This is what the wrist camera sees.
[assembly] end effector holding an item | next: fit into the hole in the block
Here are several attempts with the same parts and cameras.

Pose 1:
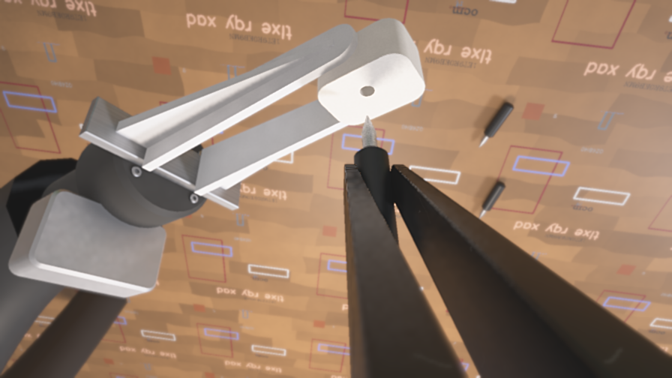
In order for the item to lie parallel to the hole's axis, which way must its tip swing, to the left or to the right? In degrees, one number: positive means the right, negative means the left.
0

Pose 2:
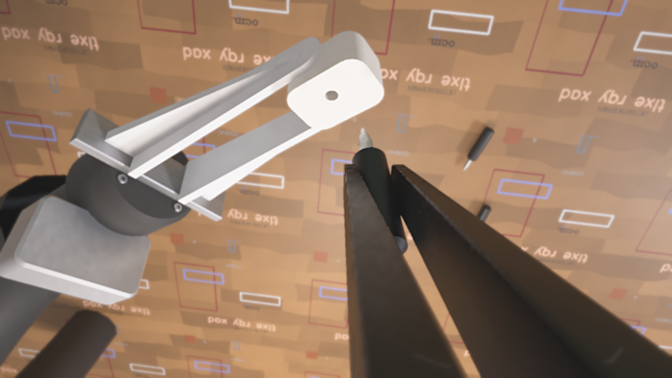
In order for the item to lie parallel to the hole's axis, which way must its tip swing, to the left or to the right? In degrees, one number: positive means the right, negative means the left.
3

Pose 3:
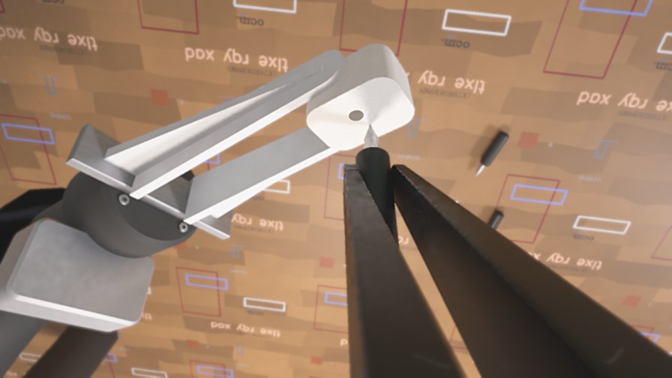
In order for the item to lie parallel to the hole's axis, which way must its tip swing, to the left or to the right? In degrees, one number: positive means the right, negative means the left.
-2

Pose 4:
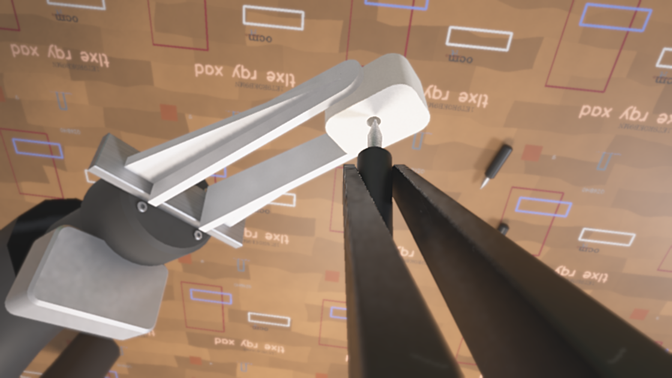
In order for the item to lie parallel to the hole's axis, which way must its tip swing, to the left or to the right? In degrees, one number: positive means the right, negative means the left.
-7

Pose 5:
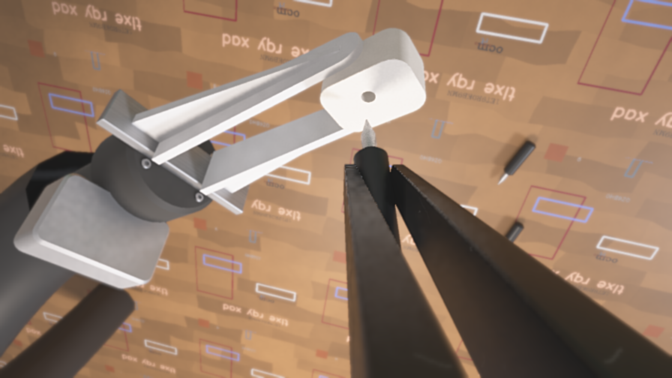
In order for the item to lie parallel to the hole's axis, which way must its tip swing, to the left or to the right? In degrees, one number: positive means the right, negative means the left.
7

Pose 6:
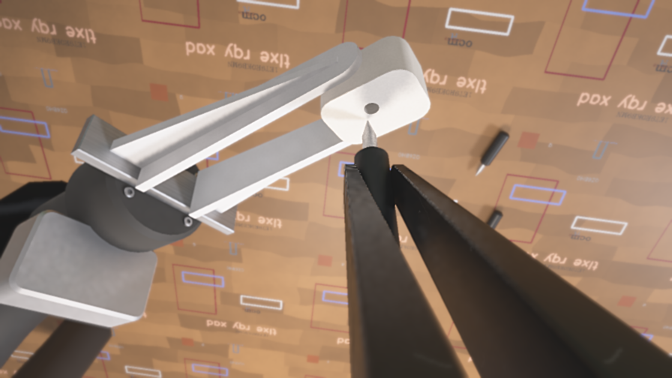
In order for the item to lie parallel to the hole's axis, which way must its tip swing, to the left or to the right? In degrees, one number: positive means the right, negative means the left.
-1

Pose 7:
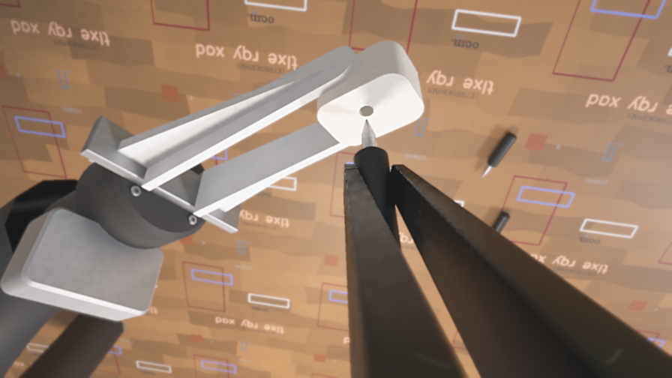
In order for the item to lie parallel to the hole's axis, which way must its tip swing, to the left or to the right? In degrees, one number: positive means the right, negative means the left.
1

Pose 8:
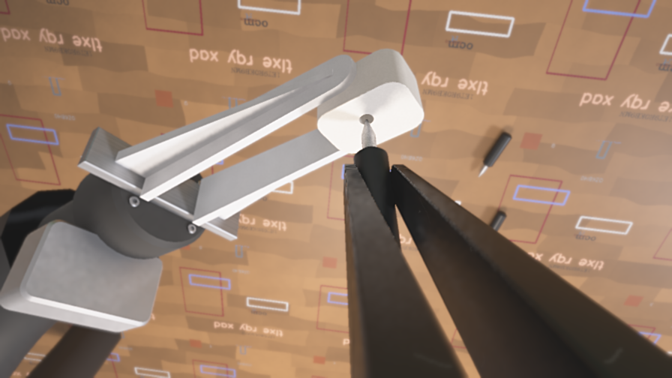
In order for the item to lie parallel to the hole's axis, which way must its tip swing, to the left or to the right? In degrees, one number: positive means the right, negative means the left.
0
